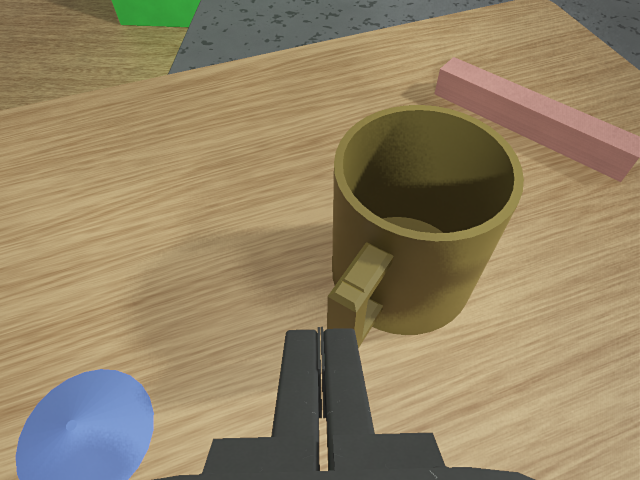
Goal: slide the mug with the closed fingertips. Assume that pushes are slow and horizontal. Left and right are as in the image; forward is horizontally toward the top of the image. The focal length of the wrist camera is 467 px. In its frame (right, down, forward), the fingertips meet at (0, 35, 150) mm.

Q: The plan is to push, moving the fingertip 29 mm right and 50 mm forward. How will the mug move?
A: It slides along with almost no turn.

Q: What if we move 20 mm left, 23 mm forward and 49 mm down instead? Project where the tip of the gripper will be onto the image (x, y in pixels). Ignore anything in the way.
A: (277, 342)
